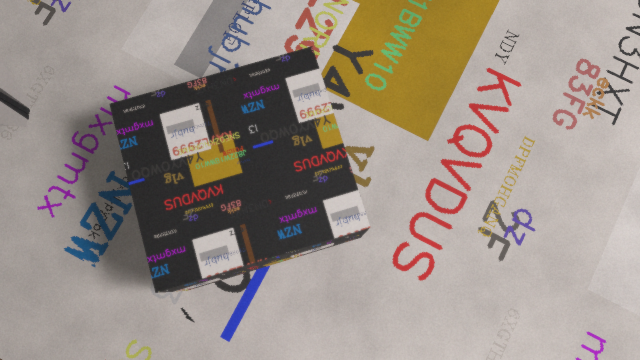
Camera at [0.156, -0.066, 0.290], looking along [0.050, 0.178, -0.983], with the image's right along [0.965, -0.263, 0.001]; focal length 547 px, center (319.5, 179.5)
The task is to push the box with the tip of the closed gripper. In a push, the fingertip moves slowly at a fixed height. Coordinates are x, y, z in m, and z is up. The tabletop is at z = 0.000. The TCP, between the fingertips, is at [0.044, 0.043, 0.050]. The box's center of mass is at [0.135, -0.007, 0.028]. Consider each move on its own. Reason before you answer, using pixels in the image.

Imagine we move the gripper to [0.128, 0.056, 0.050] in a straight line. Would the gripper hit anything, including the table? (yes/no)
Path of the gripper's tip: [20, 114] to [192, 42]
Height above the table: 0.050 m to 0.050 m
Nothing is in the way.
Answer: no

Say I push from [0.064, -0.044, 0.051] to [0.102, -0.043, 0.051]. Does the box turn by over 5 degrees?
Center of mass: [245, 176]
Path: [99, 288] to [185, 262]
Looking along the push, its line passes 0.034 m right of the center of mass.
Pushing on the right turns it counterclockwise.
Answer: Yes.

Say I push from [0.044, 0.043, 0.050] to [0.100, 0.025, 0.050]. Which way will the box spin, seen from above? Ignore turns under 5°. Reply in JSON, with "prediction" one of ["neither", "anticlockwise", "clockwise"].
Center of mass: [245, 176]
Path: [20, 114] to [149, 119]
Looking along the push, its line passes 0.020 m left of the center of mass.
Pushing on the left turns it clockwise.
Answer: {"prediction": "clockwise"}

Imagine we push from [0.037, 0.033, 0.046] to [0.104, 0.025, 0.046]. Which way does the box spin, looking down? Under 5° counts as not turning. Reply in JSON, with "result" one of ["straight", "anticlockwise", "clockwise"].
Center of mass: [245, 176]
Path: [12, 140] to [160, 119]
Looking along the push, its line passes 0.029 m left of the center of mass.
Pushing on the left turns it clockwise.
Answer: {"result": "clockwise"}
